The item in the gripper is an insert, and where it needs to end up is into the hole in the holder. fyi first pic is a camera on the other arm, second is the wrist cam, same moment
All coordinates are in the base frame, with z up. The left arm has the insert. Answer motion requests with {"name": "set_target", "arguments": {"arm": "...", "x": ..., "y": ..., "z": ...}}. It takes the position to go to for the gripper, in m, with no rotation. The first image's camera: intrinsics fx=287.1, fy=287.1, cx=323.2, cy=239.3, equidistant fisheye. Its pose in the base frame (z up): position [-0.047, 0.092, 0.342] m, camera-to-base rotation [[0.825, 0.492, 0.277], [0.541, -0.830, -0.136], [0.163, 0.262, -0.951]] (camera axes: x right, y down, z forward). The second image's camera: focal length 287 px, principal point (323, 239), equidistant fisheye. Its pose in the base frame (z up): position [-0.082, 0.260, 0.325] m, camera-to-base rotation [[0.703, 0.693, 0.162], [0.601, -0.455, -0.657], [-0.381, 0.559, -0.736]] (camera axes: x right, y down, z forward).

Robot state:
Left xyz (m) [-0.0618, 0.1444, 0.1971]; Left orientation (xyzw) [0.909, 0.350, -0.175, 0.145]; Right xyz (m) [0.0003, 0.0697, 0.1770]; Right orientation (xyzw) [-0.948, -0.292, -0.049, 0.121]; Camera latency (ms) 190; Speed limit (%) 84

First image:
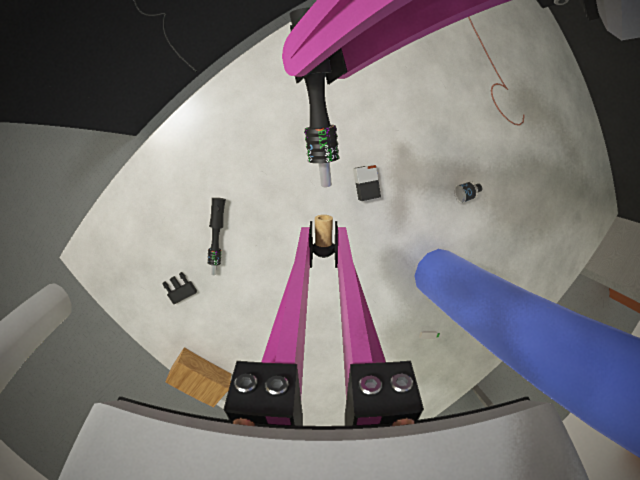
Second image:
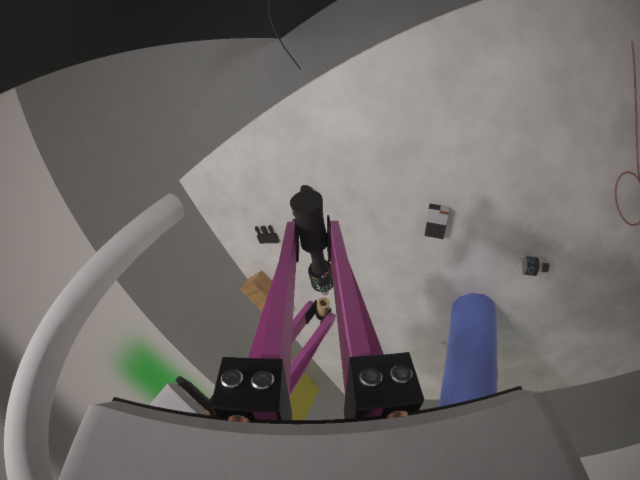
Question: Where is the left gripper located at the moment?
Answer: [-0.0618, 0.1444, 0.1971]

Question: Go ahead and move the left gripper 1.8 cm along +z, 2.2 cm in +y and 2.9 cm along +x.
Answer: {"name": "set_target", "arguments": {"arm": "left", "x": -0.0328, "y": 0.1664, "z": 0.2151}}
